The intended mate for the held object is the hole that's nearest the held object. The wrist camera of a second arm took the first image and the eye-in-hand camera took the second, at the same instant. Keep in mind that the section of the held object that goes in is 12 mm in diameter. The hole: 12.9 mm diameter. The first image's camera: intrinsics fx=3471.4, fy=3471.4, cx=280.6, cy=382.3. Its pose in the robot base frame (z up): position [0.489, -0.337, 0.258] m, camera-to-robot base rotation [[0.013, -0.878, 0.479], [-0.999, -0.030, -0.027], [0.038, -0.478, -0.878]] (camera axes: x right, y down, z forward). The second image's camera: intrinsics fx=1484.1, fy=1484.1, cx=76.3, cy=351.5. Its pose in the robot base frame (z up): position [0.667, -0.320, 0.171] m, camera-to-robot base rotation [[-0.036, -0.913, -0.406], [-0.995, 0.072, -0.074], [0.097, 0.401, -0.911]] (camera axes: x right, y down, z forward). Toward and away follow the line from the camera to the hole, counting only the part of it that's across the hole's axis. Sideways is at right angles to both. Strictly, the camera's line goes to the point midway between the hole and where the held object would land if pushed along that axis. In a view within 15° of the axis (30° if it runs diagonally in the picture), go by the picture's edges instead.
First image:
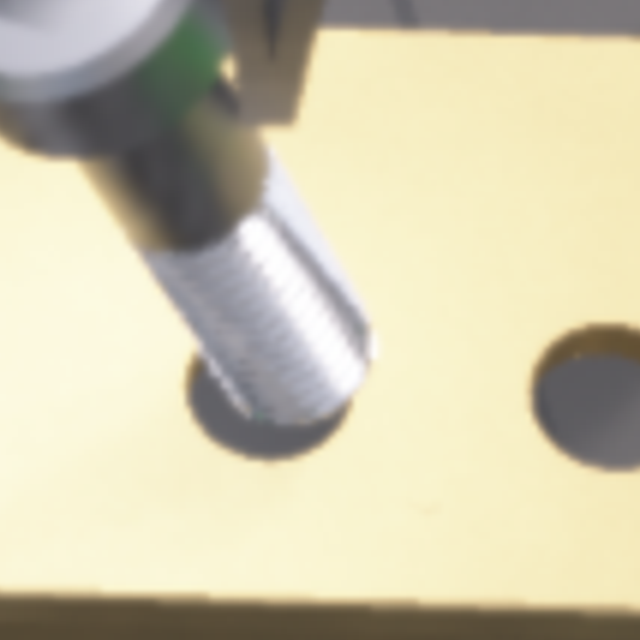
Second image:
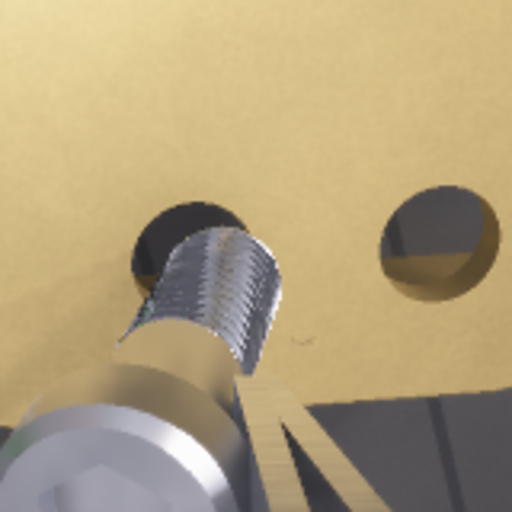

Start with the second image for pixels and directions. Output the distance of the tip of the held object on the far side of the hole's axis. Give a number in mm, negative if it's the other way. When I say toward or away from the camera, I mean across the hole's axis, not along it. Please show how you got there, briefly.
The second image: tip at (224, 280), hole at (193, 261)
The first image: tip at (301, 358), hole at (269, 386)
Let g be the gap along the axis, d the offset away from the second image's camera, and s the offset to the right in the second image
s ≈ 1.9 mm
In the second image it looks 3.0 mm out along the axis: 0.38 g + 0.92 d - 0.01 s = 3.0
In the first image it looks 2.2 mm out along the axis: 0.48 g - 0.78 d + 0.41 s = 2.2
Solving: g = 5.0 mm, d = 1.2 mm
So: 1.2
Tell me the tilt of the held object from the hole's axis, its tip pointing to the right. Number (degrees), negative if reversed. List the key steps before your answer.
Tip at (224, 280)
30 mm back along its center line: (164, 407)
If it were straight, that would be at (293, 412)
The difference has a component of 112.1 px to the left
At about 12.31 px/mm, that's 112.1 / 12.31 = 9.1 mm
Its back end leans asin(9.1 / 30) = 18° that way, so its tip points to the right
So: 18
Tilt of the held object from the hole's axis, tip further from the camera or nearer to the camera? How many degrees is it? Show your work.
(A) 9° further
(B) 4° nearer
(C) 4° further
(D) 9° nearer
Tip at (224, 280)
30 mm back along its center line: (164, 407)
If it were straight, that would be at (293, 412)
The difference has a component of 51.2 px nearer to the camera
At about 10.86 px/mm, that's 51.2 / 10.86 = 4.7 mm
Its back end leans asin(4.7 / 30) = 9° that way, so its tip points further from the camera
So: A
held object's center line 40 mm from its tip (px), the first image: (114, 59)
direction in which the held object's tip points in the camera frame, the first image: [0.30, 0.47, 0.83]
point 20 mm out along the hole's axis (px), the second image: (231, 338)
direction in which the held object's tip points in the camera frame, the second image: [0.25, -0.39, 0.89]
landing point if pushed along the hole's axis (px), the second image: (215, 263)
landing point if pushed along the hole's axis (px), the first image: (298, 390)
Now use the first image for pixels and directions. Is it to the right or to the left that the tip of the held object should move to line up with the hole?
left
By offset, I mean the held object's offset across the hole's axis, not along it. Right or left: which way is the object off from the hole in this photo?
It's off to the right.
